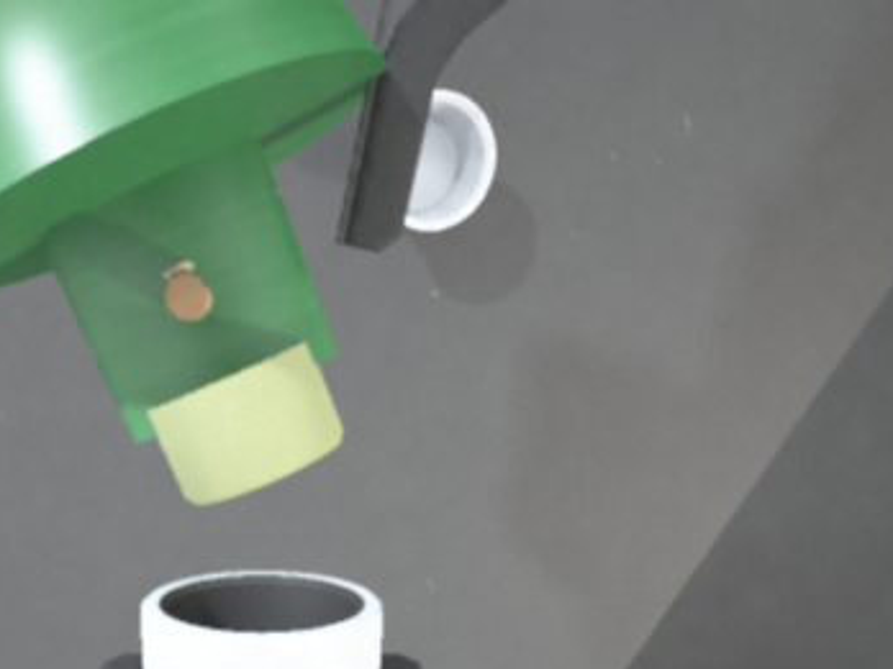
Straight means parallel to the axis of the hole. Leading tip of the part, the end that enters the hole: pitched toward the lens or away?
Away
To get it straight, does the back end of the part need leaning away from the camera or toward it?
Away from the camera
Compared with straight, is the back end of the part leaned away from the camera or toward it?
Toward the camera
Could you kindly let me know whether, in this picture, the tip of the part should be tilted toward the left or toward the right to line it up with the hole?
The tip should be tilted toward the left.
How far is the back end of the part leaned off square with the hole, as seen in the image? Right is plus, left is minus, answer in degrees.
-23°
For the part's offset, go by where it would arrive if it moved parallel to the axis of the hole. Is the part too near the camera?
No
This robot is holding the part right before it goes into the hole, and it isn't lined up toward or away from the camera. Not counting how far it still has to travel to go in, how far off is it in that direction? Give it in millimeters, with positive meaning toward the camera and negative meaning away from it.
-7.4 mm
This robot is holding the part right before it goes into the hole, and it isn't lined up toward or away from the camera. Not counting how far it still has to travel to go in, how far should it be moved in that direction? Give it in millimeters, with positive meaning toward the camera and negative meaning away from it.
+7.4 mm
